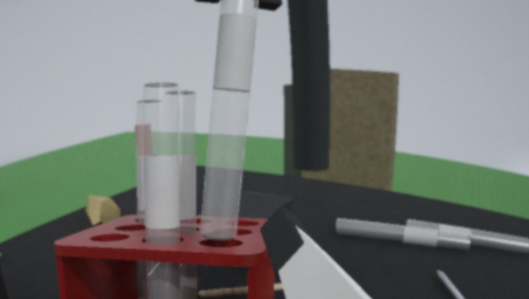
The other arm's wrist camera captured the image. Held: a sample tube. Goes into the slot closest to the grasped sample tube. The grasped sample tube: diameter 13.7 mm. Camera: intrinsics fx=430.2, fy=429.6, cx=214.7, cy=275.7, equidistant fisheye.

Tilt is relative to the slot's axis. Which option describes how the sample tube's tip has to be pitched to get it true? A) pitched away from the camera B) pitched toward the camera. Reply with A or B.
B

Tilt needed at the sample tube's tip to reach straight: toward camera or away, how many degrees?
Toward, 3°

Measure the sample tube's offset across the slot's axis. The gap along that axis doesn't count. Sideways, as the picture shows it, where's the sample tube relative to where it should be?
Too far left

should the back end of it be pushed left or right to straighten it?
left
